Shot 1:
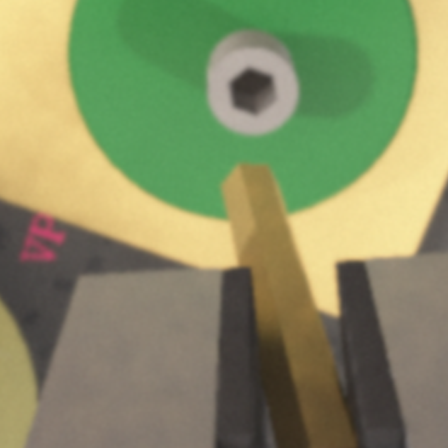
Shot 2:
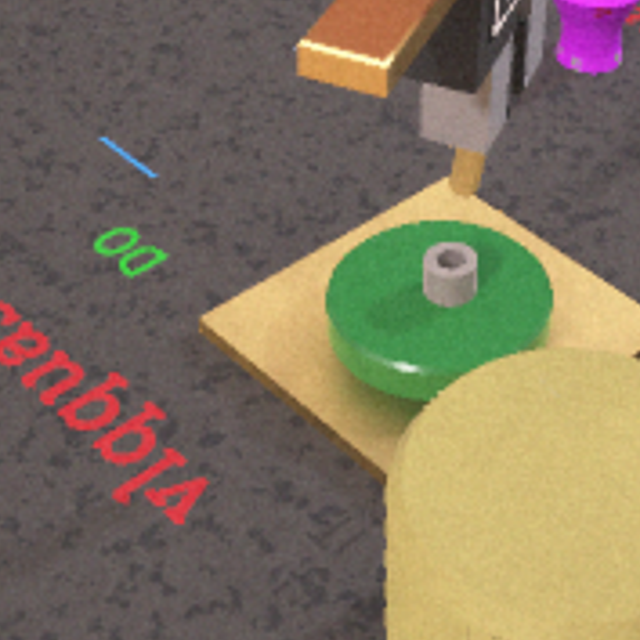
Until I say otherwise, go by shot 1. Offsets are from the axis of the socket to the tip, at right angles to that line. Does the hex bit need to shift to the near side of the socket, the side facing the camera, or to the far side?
near
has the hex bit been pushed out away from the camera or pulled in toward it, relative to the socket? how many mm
pushed out away from the camera, 2.4 mm
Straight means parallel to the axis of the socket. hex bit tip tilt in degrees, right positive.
-6
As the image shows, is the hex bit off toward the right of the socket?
No
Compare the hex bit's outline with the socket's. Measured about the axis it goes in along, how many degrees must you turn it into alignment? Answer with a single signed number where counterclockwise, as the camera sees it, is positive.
-13 degrees
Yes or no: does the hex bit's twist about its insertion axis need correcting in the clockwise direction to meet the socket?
Yes
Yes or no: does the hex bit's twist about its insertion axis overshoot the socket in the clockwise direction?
No
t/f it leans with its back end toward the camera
false
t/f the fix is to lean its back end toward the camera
true
